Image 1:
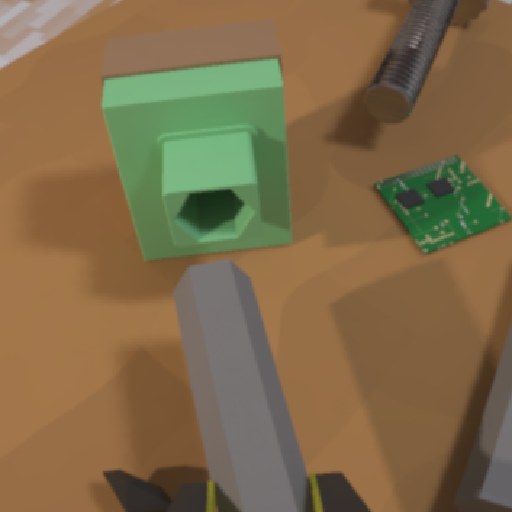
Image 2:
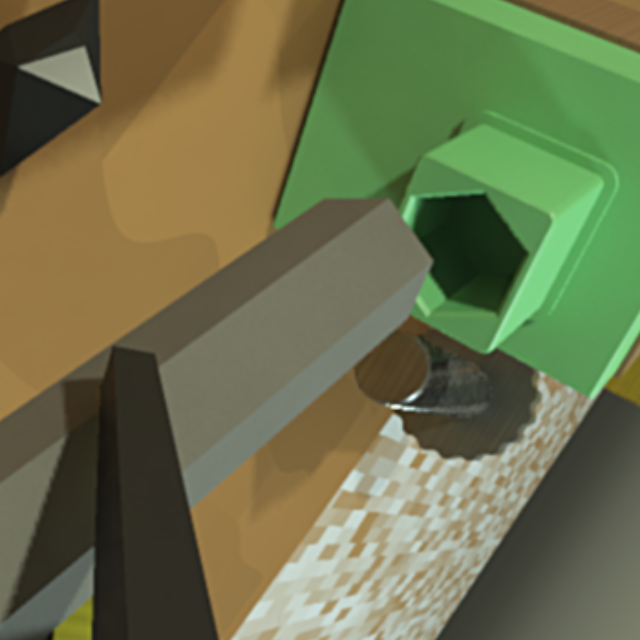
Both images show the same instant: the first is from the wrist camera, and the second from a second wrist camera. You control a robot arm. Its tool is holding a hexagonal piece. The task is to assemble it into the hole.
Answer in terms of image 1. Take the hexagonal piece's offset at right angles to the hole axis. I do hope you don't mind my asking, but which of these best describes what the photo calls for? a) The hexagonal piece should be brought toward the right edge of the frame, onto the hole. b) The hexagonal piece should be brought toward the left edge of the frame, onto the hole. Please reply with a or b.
a
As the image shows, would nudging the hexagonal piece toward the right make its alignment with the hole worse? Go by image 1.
No
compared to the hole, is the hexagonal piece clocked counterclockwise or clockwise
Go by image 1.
clockwise
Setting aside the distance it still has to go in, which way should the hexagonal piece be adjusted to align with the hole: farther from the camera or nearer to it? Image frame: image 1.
Nearer
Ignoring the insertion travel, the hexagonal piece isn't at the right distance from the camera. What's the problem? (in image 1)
It's too far from the camera.
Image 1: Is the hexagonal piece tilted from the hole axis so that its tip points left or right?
Left
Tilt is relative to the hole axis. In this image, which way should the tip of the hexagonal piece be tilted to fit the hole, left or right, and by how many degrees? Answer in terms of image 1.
Right, 7 degrees
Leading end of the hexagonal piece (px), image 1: (211, 284)
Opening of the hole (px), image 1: (214, 216)
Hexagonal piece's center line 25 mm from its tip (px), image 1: (229, 357)
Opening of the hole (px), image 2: (454, 256)
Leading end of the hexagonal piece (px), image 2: (365, 258)
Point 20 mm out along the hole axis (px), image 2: (398, 295)
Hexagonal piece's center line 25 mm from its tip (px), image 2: (273, 330)
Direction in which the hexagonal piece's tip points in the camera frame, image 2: [0.66, -0.48, 0.58]
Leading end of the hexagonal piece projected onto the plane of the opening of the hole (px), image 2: (421, 223)
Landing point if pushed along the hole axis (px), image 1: (208, 233)
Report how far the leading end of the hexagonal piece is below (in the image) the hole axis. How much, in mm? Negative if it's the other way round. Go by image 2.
-4.2
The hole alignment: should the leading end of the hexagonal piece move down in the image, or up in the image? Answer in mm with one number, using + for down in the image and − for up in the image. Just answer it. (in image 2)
4.2
